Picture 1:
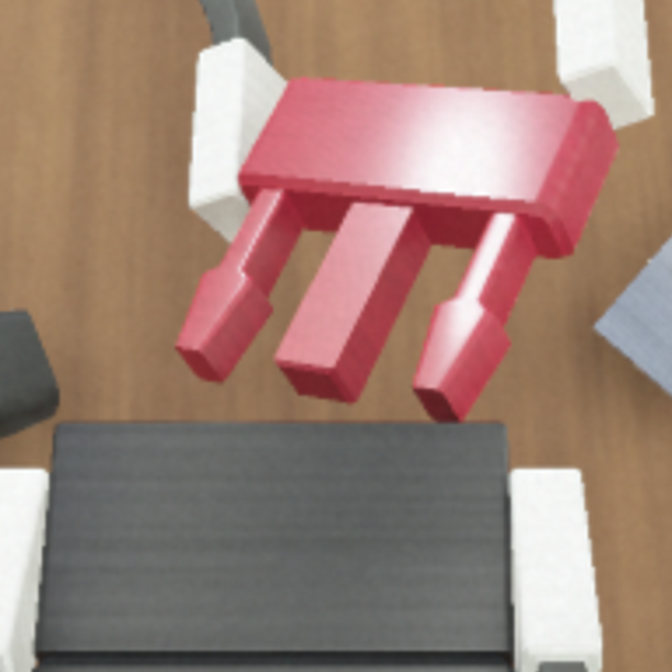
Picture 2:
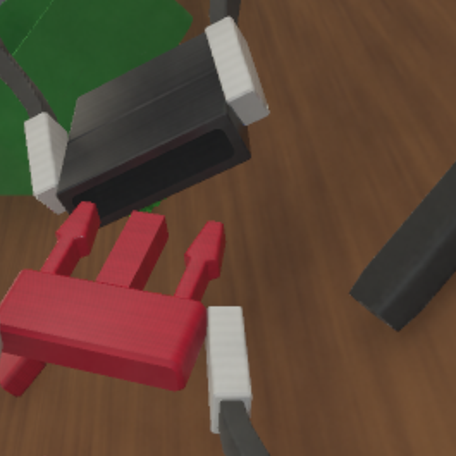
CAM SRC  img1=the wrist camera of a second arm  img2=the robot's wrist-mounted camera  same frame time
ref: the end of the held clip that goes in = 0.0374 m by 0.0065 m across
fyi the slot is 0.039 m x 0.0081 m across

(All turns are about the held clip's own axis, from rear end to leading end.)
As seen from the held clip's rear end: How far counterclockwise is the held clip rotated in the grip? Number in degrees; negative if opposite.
9
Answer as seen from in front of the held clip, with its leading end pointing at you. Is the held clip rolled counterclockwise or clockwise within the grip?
clockwise
